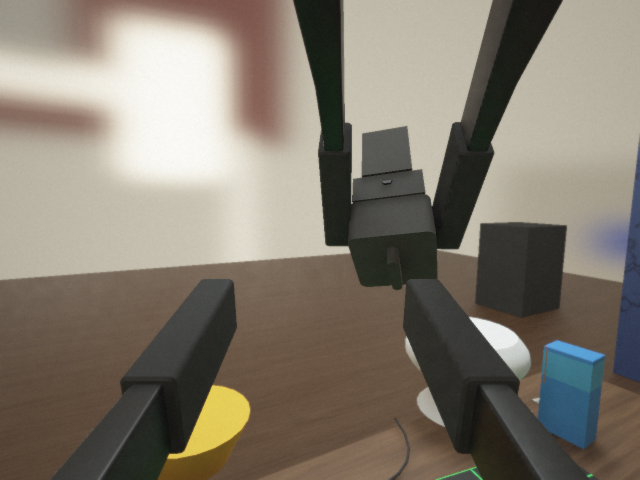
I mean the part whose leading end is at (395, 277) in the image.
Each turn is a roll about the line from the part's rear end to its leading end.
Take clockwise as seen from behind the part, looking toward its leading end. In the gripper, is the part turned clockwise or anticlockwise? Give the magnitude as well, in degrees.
clockwise, 11.1°
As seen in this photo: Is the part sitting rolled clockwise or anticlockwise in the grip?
anticlockwise
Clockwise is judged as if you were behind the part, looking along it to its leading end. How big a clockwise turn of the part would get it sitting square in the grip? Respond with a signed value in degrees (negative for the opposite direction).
-11.1
